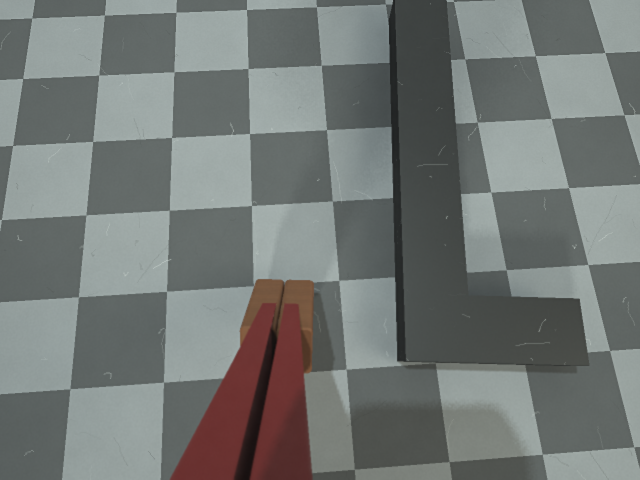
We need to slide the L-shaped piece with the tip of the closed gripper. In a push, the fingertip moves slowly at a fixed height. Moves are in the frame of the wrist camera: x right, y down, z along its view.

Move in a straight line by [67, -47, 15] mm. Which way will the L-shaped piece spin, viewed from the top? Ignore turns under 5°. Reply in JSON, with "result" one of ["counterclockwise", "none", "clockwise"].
{"result": "none"}

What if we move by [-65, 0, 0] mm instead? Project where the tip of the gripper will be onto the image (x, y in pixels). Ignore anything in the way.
[100, 298]

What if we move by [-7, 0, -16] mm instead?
[257, 305]

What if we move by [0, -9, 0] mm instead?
[284, 272]
